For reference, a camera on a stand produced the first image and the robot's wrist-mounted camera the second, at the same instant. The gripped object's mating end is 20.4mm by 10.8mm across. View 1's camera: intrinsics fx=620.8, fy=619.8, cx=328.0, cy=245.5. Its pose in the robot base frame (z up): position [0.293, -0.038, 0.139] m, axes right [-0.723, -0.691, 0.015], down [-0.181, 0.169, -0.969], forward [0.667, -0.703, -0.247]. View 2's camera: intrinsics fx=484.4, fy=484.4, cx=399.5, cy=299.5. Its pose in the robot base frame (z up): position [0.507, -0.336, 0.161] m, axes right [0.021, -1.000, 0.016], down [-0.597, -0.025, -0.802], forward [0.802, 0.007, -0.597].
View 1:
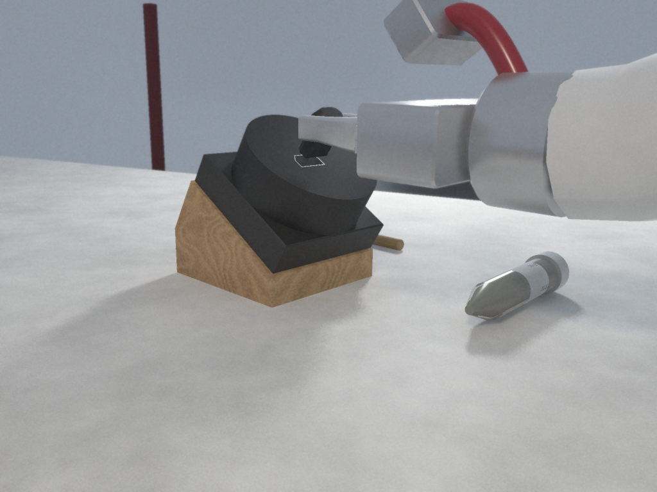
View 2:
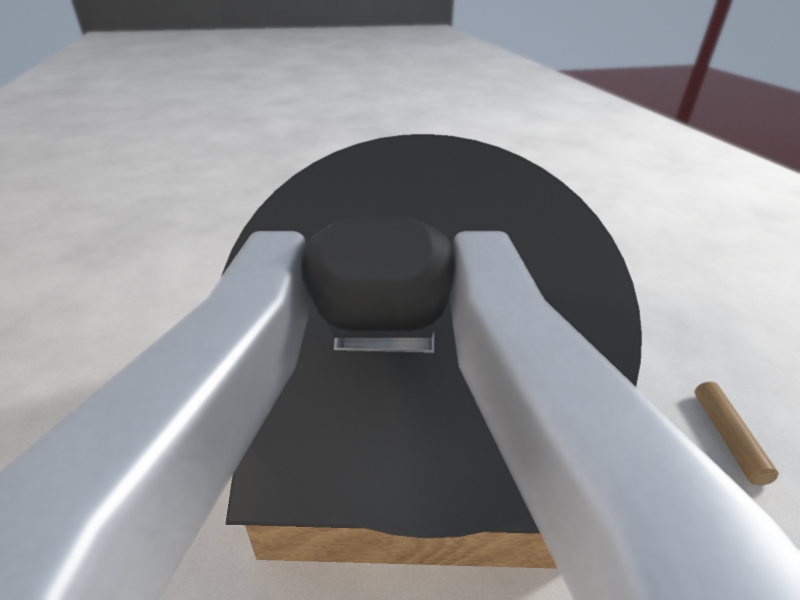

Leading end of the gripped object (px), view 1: (311, 152)
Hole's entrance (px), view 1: (307, 160)
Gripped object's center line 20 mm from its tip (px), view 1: (323, 127)
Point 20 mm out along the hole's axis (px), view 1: (319, 135)
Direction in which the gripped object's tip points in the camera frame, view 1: [-0.42, 0.70, 0.58]
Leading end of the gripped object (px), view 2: (383, 313)
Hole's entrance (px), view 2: (385, 324)
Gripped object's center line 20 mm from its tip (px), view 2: (380, 278)
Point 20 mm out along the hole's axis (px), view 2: (382, 289)
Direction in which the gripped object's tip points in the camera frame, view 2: [0.00, 0.33, 0.94]
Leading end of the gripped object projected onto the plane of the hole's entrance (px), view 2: (384, 323)
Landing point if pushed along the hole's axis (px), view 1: (307, 160)
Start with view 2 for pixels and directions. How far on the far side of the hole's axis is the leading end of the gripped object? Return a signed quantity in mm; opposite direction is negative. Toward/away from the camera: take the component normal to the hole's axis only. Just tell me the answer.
0.2
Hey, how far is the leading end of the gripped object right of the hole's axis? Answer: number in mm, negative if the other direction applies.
-0.1
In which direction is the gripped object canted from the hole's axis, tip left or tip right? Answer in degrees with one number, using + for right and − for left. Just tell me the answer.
0
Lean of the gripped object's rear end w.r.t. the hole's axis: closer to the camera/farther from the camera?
Closer
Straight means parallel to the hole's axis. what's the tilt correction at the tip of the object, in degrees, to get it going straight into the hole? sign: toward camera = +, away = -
+3°
